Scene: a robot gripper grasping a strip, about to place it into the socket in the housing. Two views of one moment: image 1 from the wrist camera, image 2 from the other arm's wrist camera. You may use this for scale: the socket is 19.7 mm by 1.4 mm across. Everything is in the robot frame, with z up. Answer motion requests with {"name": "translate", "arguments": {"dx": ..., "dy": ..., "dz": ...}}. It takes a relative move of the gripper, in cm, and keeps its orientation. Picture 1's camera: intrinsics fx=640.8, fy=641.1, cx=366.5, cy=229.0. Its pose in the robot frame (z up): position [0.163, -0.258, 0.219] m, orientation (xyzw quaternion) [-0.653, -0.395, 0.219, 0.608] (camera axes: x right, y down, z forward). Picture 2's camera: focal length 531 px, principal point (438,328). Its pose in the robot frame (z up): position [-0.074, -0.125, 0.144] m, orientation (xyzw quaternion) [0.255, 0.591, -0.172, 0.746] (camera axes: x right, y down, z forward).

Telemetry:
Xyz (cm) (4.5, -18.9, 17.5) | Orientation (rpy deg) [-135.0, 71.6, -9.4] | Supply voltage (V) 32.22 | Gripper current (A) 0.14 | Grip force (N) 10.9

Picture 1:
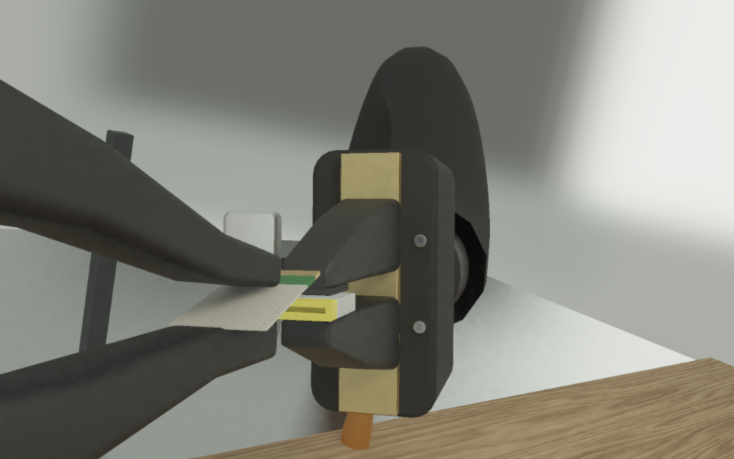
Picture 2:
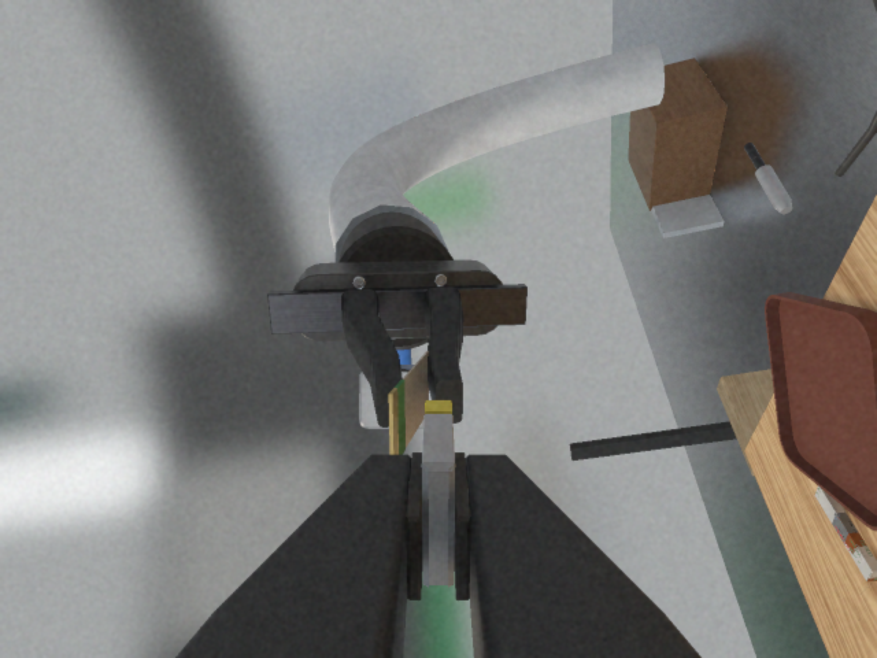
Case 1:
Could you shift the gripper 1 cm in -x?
{"name": "translate", "arguments": {"dx": -1.0, "dy": 0.0, "dz": 0.0}}
